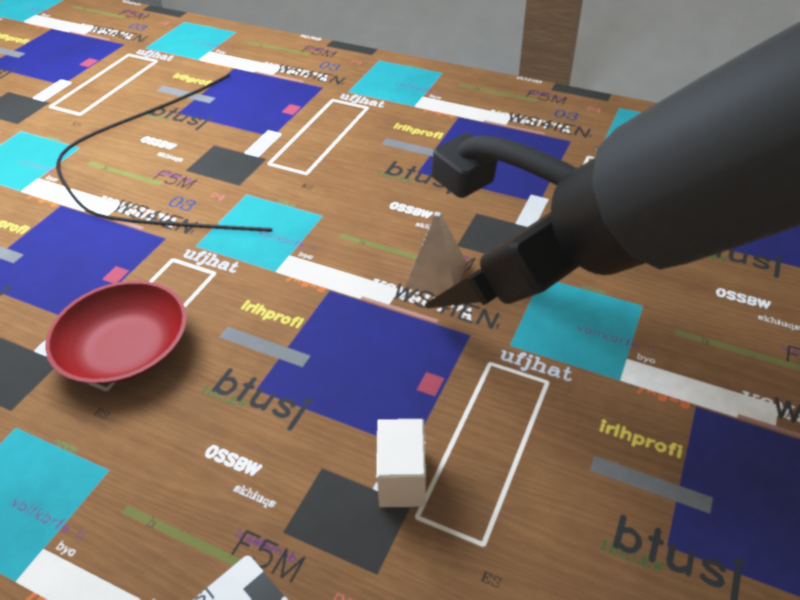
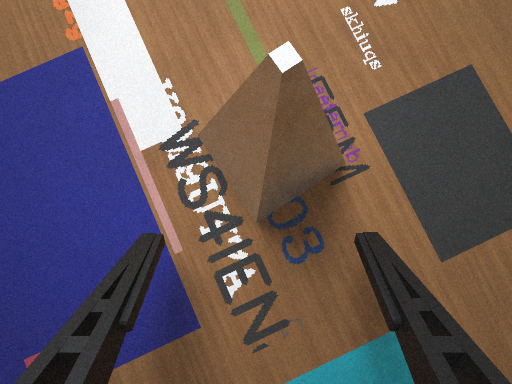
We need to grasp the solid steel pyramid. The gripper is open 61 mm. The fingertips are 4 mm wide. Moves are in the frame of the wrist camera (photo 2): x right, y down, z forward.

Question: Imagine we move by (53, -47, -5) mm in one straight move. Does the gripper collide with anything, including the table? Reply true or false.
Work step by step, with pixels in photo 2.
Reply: Path of the gripper's tip: (259, 237) to (433, 85)
Height above the table: 17 mm to 26 mm
After 34 mm, a finger hits the solid steel pyramid at (242, 163).
Answer: true

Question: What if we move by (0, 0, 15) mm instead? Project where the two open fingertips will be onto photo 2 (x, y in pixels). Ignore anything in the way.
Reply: (177, 231) and (340, 230)

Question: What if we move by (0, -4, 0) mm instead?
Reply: (164, 225) and (354, 224)

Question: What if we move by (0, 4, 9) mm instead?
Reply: (172, 246) and (346, 245)

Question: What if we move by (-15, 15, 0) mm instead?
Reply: (118, 283) and (308, 283)

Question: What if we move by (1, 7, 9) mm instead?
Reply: (174, 254) and (347, 253)

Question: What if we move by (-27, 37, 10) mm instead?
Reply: (97, 337) and (268, 337)
